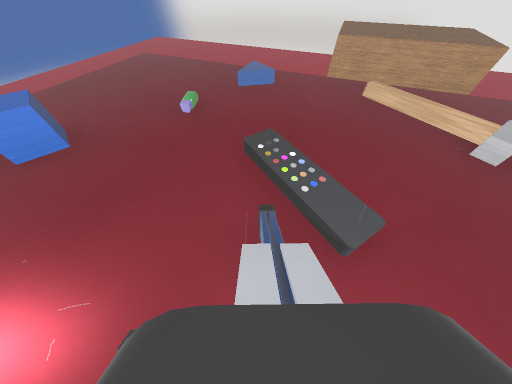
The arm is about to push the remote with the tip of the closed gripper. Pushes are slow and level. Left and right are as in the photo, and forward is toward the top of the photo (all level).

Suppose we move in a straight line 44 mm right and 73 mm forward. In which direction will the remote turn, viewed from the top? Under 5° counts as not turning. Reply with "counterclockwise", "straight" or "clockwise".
clockwise

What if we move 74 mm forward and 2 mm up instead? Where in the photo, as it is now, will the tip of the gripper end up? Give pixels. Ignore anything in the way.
(263, 161)

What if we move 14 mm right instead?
(281, 218)

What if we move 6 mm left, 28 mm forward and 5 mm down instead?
(258, 196)

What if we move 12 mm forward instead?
(265, 207)

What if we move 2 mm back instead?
(266, 220)

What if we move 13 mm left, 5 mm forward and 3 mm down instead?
(252, 215)

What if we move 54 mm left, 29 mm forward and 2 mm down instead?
(211, 194)
